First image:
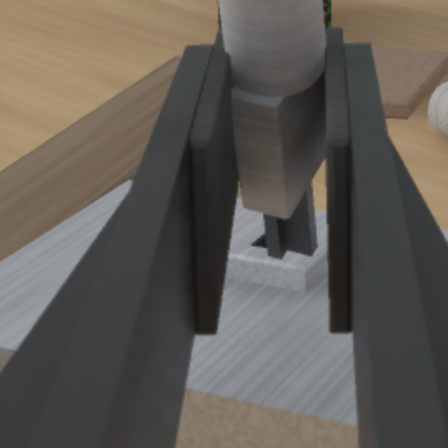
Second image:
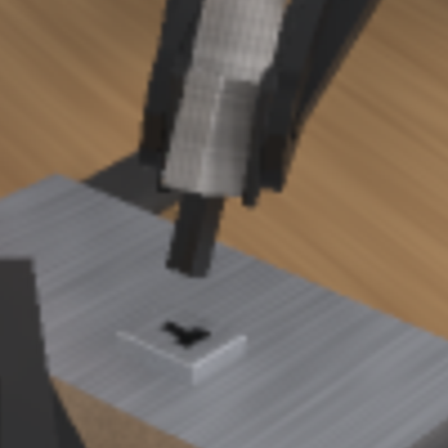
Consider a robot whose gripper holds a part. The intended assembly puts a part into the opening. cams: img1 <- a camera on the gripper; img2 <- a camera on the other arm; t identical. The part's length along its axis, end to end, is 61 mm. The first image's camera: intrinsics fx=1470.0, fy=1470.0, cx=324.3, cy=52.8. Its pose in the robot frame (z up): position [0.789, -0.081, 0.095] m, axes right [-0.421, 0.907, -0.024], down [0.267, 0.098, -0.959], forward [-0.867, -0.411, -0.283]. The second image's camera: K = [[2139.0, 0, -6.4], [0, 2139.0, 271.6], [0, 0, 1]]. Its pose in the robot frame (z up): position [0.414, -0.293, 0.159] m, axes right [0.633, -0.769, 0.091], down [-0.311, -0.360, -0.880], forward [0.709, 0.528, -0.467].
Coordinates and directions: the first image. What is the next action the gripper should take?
Swing the part's rear end 3 degrees to the right and 21 degrees away from the viewer, pivoting on its tip. Move the part 1.8 mm to the left and 10.7 mm away from the viewer. Then guide it straight in.
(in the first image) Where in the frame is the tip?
(295, 247)
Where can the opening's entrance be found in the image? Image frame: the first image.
(281, 240)
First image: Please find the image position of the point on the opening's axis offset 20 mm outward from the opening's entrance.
(276, 91)
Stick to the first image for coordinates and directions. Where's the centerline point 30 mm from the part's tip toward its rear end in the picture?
(276, 50)
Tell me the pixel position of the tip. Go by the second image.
(183, 272)
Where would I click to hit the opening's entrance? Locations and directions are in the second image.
(181, 332)
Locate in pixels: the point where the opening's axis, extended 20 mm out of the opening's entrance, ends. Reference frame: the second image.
(201, 201)
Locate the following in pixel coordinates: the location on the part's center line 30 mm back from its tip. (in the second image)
(231, 62)
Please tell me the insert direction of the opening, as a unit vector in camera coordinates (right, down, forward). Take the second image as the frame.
[-0.09, 0.88, 0.47]
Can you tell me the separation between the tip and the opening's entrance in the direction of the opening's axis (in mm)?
3.6 mm
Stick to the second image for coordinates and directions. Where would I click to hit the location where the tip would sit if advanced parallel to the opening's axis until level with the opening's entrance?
(179, 295)
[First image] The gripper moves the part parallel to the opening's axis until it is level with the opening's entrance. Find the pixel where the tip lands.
(296, 275)
